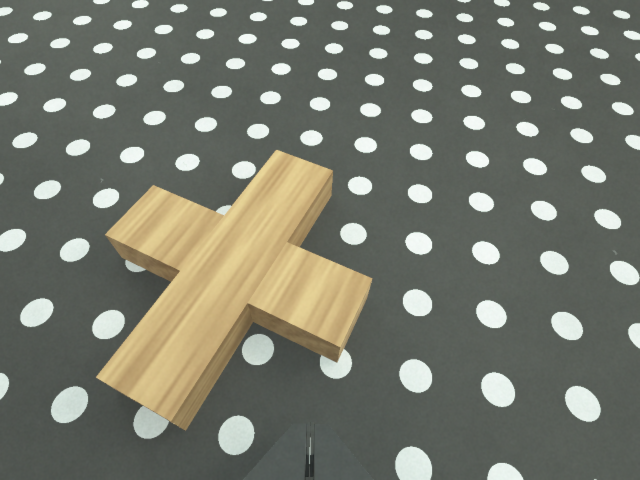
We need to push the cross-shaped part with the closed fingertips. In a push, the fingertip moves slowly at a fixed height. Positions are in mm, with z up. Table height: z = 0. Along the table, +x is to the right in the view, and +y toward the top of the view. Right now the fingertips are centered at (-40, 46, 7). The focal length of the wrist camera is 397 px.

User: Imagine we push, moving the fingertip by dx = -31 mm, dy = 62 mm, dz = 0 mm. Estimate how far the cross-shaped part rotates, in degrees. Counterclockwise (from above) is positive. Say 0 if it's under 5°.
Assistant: 0

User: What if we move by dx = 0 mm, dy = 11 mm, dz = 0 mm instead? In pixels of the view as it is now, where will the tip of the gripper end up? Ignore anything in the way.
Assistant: (310, 393)

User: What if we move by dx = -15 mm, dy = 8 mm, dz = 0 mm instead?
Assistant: (262, 404)
